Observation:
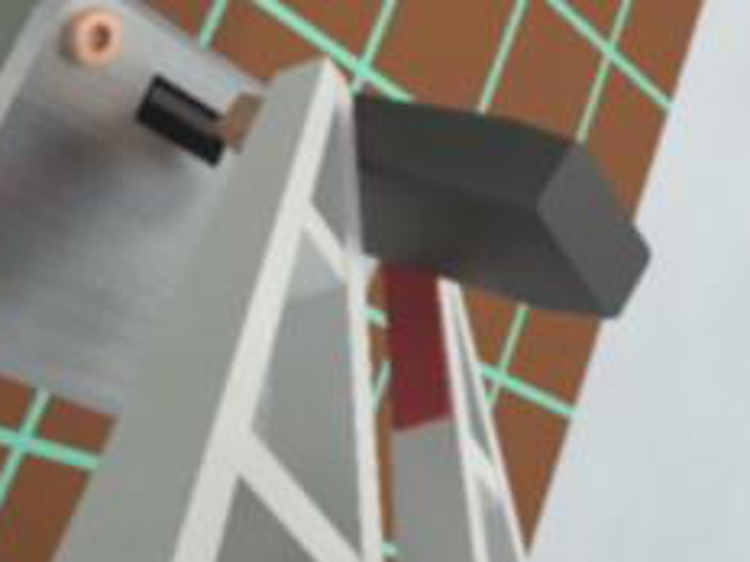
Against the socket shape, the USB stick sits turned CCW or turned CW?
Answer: CW
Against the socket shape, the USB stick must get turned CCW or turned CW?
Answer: CCW
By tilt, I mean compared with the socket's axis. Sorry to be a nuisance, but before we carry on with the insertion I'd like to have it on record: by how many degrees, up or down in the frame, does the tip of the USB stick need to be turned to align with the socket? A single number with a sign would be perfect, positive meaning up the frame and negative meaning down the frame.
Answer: +2°
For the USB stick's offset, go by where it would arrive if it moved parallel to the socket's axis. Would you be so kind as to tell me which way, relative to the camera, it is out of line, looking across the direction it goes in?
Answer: Away from the camera
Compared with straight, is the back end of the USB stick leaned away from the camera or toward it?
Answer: Toward the camera
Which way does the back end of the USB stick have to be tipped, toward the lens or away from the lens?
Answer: Away from the lens
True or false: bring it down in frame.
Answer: False
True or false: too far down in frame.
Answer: True
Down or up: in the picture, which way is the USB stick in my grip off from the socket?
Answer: down
